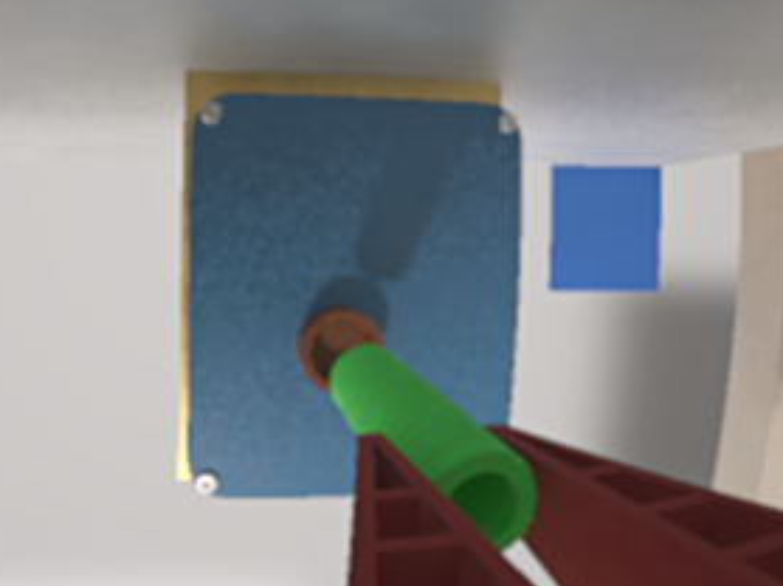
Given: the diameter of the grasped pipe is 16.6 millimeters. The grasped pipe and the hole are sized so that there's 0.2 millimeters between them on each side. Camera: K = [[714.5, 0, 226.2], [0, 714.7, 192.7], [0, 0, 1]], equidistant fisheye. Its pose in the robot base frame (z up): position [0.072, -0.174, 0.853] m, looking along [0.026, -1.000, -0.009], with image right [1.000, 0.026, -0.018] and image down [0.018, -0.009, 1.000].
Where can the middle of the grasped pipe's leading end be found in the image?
(367, 380)
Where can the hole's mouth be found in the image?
(343, 353)
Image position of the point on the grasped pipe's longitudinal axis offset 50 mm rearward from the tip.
(436, 459)
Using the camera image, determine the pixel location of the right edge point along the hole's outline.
(376, 352)
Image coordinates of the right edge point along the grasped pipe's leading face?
(403, 379)
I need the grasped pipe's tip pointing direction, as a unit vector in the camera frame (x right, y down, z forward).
[-0.03, 0.01, 1.00]
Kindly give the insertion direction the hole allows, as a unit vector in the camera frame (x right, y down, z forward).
[-0.03, 0.01, 1.00]
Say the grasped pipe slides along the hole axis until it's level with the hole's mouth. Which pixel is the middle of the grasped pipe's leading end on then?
(345, 356)
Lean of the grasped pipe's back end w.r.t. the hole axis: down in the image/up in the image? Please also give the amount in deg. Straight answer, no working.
0°
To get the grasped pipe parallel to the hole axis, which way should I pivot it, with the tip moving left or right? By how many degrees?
0°
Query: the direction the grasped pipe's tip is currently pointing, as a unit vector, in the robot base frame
[0.00, -1.00, 0.00]
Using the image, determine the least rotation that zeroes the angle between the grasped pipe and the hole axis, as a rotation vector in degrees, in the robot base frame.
[0, 0, 0]
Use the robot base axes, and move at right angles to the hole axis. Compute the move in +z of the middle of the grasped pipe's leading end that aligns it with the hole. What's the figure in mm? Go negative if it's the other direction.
-0.8
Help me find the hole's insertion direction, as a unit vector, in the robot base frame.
[0.00, -1.00, 0.00]
